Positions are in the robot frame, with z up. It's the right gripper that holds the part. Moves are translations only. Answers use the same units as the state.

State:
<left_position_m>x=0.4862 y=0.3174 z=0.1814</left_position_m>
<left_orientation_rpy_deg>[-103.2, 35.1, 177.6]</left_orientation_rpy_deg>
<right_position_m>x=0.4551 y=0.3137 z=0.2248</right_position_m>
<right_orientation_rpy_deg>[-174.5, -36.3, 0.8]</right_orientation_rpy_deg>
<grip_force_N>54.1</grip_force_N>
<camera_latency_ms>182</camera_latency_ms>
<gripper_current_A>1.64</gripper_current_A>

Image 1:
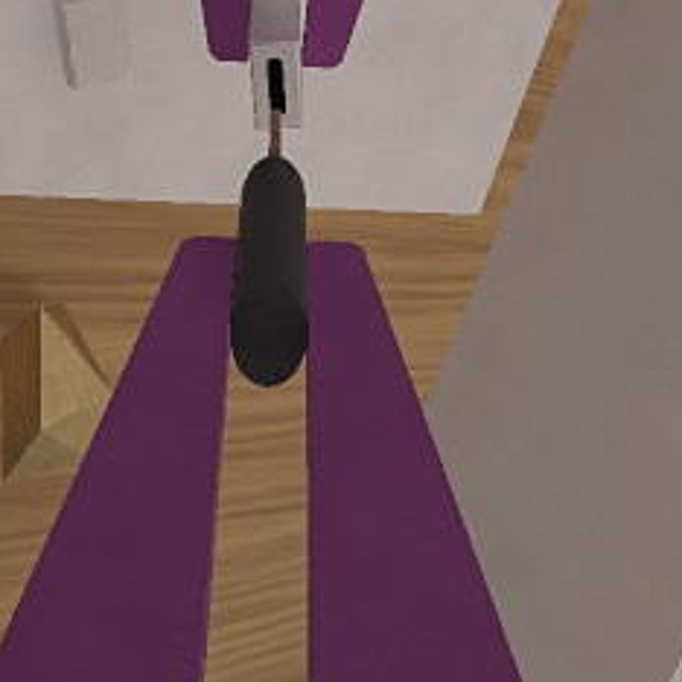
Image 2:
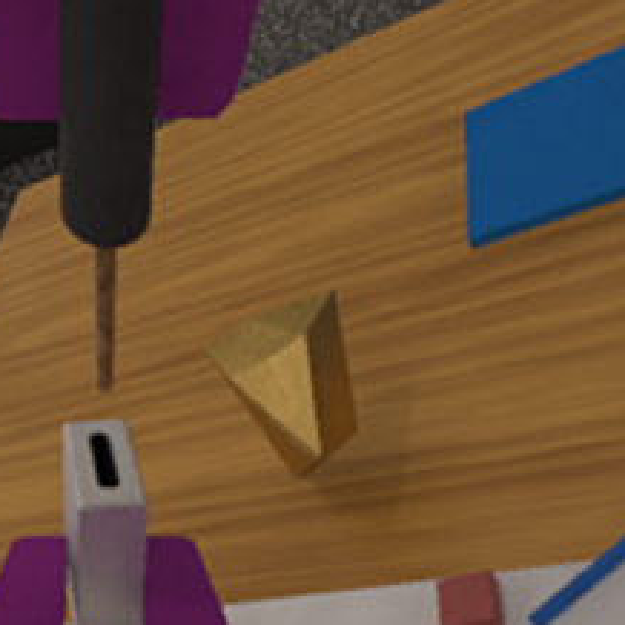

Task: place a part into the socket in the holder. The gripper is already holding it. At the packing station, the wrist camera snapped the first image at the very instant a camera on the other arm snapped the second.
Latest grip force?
54.1 N
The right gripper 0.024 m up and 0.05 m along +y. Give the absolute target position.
x=0.4551 y=0.3637 z=0.2488
